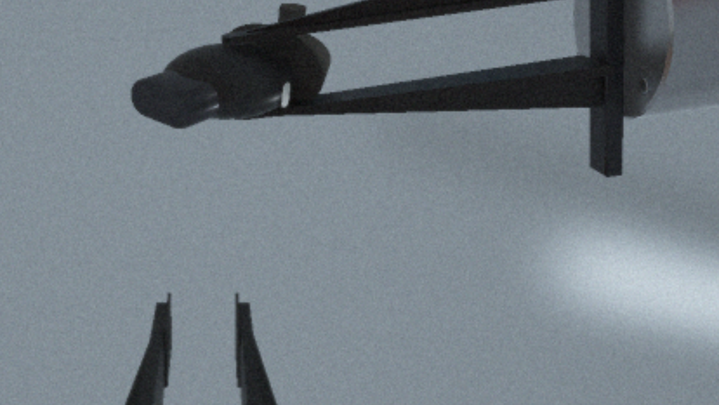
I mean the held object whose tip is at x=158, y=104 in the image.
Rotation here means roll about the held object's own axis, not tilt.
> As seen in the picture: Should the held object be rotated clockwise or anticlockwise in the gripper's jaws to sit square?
Anticlockwise
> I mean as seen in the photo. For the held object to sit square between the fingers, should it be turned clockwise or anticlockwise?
Anticlockwise
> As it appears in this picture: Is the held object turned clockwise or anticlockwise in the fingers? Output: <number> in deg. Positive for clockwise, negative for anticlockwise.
14
